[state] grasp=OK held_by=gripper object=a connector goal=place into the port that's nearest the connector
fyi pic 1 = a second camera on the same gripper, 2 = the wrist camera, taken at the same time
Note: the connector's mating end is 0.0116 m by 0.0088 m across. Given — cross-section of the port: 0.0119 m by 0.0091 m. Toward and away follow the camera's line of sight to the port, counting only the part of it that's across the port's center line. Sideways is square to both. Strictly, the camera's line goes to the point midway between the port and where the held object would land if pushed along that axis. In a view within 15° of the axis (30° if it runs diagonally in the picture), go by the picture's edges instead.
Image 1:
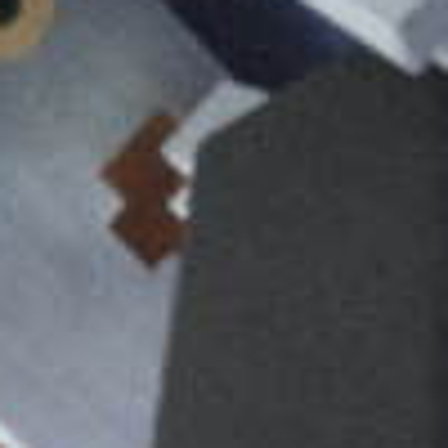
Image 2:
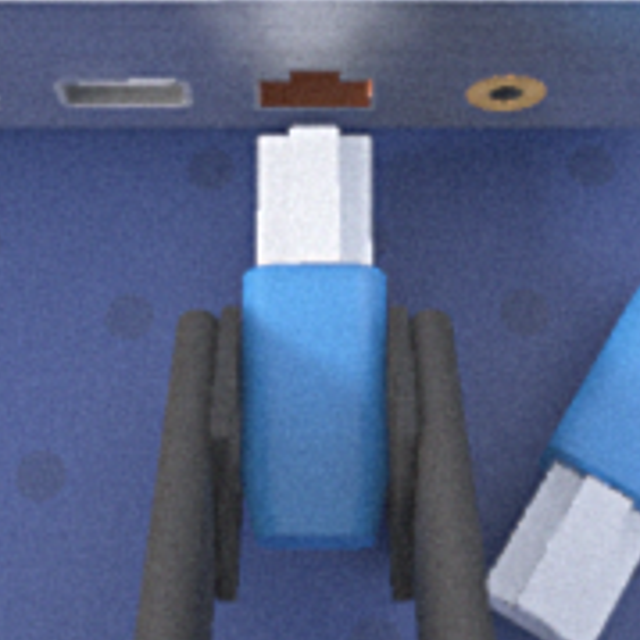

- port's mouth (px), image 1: [180, 192]
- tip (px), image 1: [241, 168]
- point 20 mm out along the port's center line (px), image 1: [304, 250]
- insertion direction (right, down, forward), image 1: [-0.50, -0.08, 0.86]
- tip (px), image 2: [314, 146]
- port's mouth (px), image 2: [315, 93]
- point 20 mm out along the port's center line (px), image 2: [315, 271]
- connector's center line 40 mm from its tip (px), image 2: [314, 524]
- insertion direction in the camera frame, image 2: [0.00, -0.92, 0.38]
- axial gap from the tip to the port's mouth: 4.6 mm
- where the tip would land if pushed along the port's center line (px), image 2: [314, 107]
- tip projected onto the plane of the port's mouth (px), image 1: [214, 156]
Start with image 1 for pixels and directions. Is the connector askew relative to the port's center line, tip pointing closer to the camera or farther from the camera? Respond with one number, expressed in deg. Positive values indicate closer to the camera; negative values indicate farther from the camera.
0
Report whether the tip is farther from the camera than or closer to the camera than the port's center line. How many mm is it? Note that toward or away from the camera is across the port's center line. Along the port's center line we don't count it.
farther, 1.3 mm
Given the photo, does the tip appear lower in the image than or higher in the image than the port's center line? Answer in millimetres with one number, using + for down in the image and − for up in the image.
-3.3
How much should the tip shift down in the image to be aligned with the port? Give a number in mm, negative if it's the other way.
+3.3
